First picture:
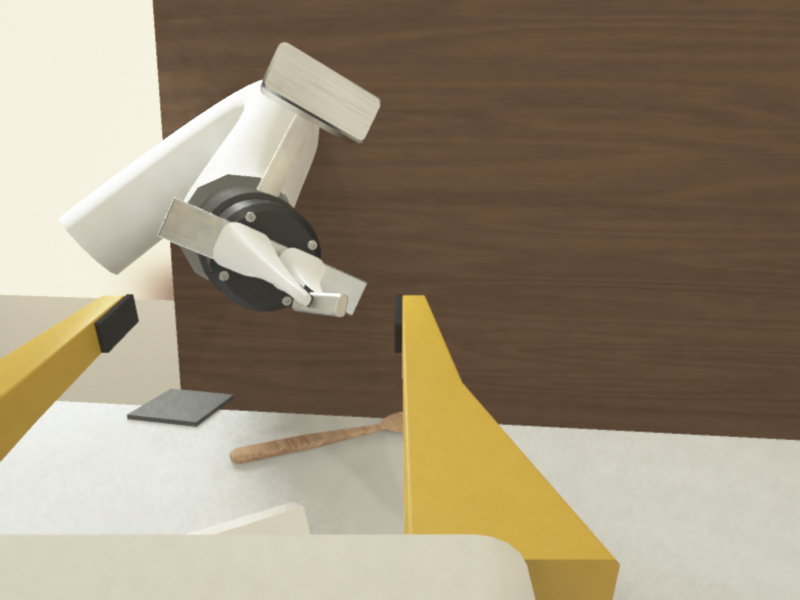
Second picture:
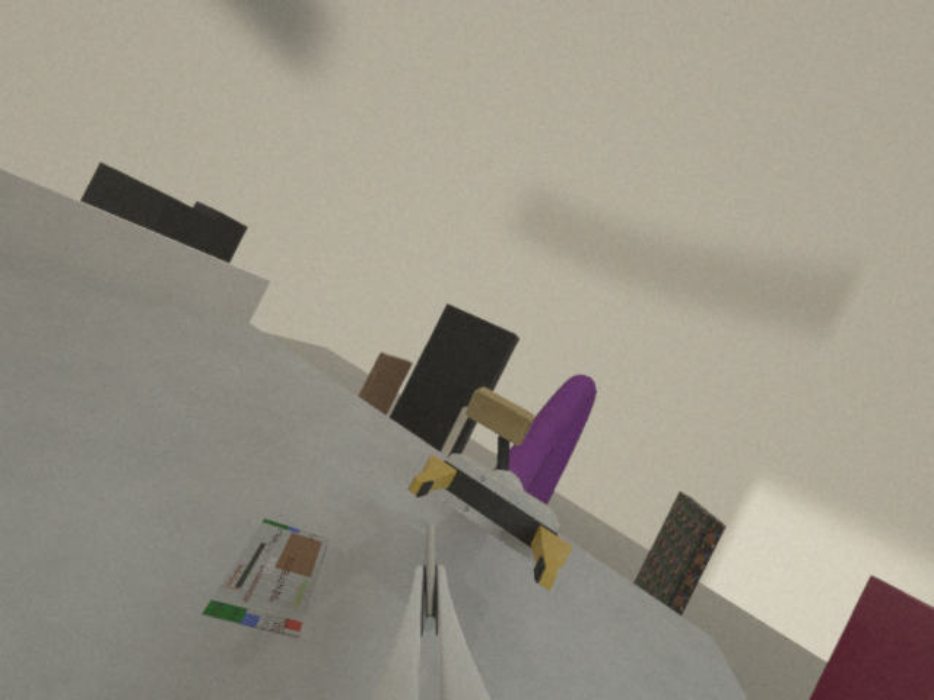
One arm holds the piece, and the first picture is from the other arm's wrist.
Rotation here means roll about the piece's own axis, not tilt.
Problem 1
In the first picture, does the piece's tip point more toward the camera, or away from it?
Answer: Toward

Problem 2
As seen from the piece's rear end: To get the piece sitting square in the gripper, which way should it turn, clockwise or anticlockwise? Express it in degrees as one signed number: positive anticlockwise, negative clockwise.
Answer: +9

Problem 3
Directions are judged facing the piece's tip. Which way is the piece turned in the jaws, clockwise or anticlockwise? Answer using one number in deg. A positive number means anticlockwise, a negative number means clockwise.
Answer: +9

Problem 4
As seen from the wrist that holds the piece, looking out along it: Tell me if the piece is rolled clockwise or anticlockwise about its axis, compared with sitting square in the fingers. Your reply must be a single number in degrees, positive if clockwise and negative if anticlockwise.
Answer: +9

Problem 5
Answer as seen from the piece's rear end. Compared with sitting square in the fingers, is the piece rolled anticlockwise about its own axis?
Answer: No
